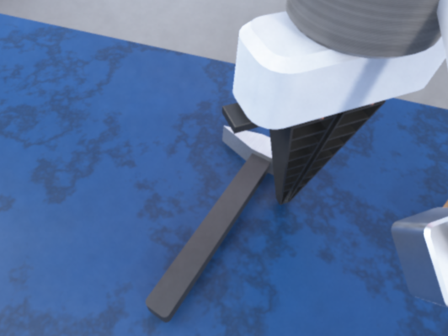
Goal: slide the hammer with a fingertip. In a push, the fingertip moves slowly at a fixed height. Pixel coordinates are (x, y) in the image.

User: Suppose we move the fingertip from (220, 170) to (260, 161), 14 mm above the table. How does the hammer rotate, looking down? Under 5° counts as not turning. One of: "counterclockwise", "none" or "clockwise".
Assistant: counterclockwise
